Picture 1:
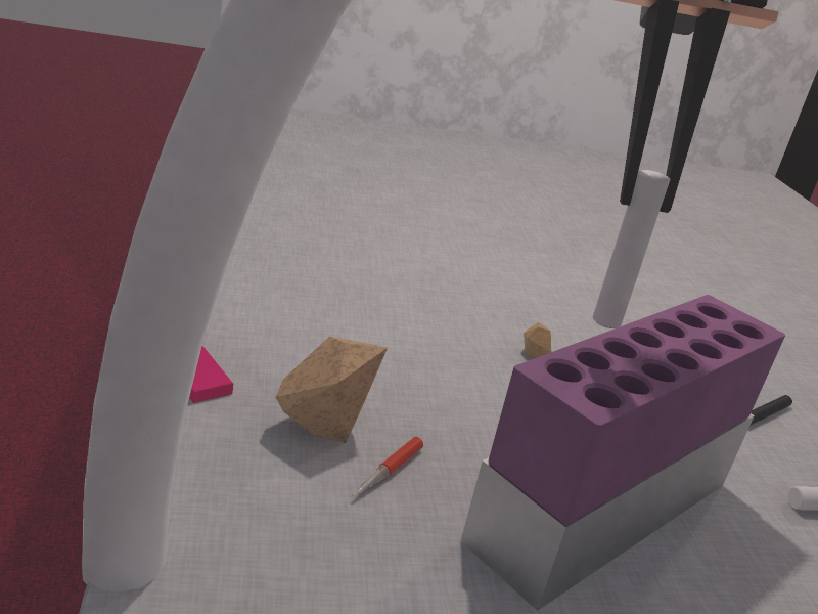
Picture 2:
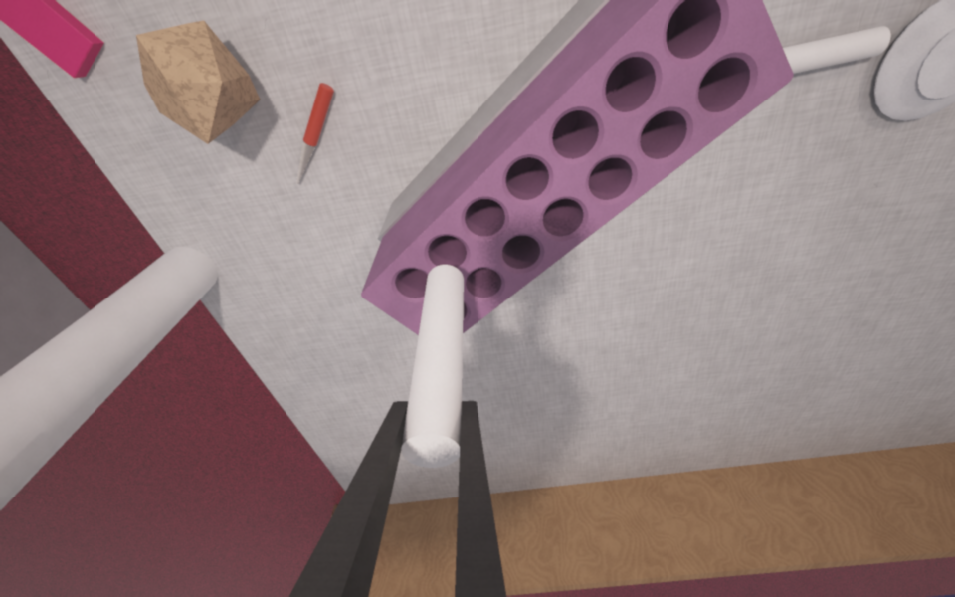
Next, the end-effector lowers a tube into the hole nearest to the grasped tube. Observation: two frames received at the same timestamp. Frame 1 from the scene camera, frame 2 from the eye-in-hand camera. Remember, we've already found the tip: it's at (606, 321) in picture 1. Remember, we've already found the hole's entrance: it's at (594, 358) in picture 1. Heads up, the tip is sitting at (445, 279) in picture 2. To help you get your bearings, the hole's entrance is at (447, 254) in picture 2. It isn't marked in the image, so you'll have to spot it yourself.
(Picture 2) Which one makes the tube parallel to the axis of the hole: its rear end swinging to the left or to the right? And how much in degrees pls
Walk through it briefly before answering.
Tip at (445, 279)
50 mm back along its center line: (439, 347)
If it were straight, that would be at (439, 347)
The difference has a component of 0.1 px to the left
At about 2.5 px/mm, that's 0.1 / 2.5 = 0.0 mm
Its rear end leans asin(0.0 / 50) = 0° that way
Answer: 0°
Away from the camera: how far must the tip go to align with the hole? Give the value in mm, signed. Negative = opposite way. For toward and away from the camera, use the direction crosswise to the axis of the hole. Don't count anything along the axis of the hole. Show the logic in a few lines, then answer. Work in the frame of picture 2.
Picture 2: tip at (445, 279), hole at (447, 254)
Picture 1: tip at (606, 321), hole at (594, 358)
Let g be the gap along the axis, d the offset away from picture 2's camera, and s the offset to the right in picture 2
s ≈ 0.3 mm
In picture 2 it looks 12.4 mm out along the axis: 0.5 g + 0.87 d = 12.4
In picture 1 it looks 23.9 mm out along the axis: 0.88 g - 0.46 d + 0.08 s = 23.9
Solving: g = 26.6 mm, d = -1.0 mm
Answer: 1.0
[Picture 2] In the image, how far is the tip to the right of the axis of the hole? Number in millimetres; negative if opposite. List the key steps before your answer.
Tip at (445, 279), hole at (447, 254)
Gap along the axis ≈ 26.5 mm
Pushed straight in, it lands at (447, 252)
Its miss has a component of 0.6 px to the right
Scale that way ≈ 1.79 px/mm
Offset = 0.6 / 1.79 = 0.3 mm
Answer: 0.3
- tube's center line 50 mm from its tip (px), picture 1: (630, 248)
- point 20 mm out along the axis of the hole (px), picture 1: (603, 331)
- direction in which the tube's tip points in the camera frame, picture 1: [-0.17, 0.87, 0.46]
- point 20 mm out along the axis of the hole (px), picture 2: (445, 273)
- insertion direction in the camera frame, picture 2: [-0.02, -0.59, 0.80]
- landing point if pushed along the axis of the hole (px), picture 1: (594, 357)
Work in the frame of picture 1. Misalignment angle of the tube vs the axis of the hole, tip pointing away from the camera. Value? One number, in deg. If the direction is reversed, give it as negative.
0
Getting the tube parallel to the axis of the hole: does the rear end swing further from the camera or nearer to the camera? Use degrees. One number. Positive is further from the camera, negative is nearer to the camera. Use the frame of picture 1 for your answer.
0
